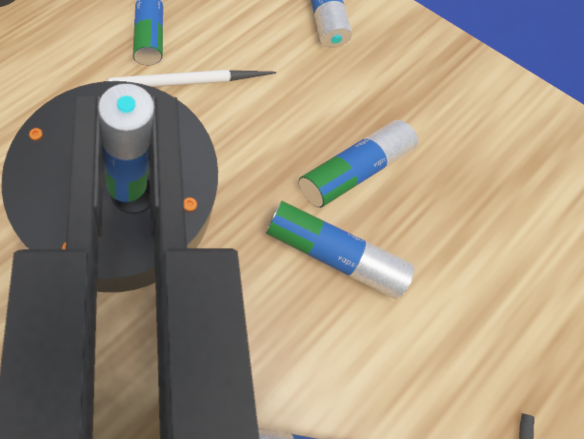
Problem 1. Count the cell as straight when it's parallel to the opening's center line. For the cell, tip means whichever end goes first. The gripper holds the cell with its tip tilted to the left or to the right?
The tip is tilted to the left.

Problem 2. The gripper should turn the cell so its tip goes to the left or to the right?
So the tip goes to the right.

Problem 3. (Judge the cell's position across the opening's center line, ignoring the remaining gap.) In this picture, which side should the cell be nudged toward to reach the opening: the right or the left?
It should be nudged toward the right.
